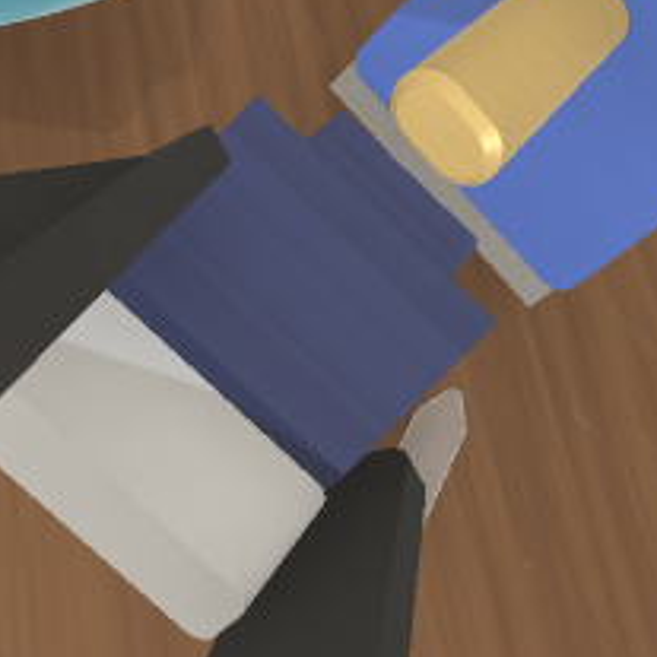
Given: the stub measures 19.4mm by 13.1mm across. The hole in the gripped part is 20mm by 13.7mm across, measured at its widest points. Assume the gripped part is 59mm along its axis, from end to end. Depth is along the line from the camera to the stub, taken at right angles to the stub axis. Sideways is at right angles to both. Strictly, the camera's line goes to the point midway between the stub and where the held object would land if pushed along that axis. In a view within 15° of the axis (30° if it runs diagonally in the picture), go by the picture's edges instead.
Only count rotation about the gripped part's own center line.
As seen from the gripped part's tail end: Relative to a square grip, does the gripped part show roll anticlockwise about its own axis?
yes

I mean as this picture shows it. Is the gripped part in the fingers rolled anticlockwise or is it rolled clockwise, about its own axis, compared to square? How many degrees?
anticlockwise, 19°

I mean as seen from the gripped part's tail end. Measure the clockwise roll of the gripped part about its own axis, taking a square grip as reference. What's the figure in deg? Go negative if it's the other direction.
-19

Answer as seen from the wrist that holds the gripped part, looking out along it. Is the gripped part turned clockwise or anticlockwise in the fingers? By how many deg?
anticlockwise, 19°
